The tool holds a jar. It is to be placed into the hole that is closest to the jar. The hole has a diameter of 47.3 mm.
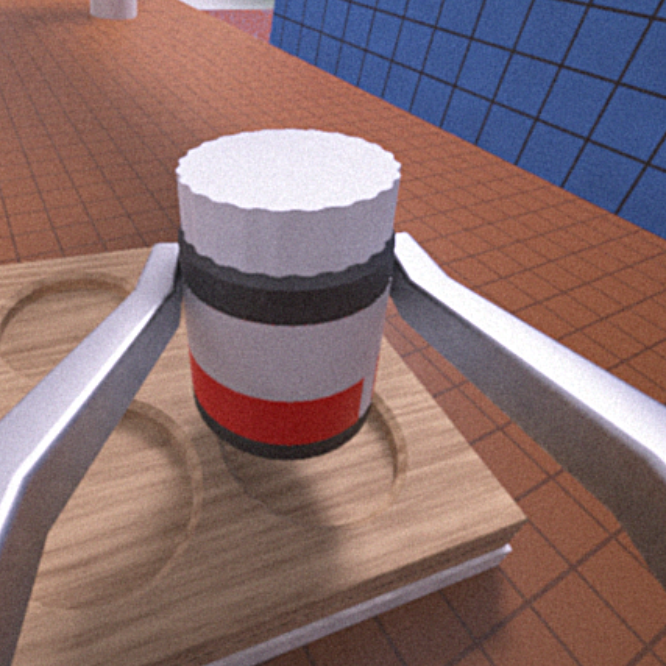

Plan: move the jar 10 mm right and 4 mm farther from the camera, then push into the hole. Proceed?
Not yet. Tilt the jar's tail end 8 deg right and 3 deg closer to the camera, pivoting on its leading end. Then make that move, and push it straight in.
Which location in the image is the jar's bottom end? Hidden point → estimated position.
(280, 388)
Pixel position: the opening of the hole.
(310, 430)
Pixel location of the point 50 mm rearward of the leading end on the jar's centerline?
(284, 206)
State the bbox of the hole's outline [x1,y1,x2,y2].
[223, 362, 400, 520]
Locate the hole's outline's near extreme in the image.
(291, 513)
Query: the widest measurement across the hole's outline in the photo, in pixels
185 px
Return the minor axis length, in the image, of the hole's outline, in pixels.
147 px
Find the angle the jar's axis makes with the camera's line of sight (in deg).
43 deg
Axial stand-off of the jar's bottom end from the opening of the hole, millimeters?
17 mm
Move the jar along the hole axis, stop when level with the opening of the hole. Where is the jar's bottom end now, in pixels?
(271, 430)
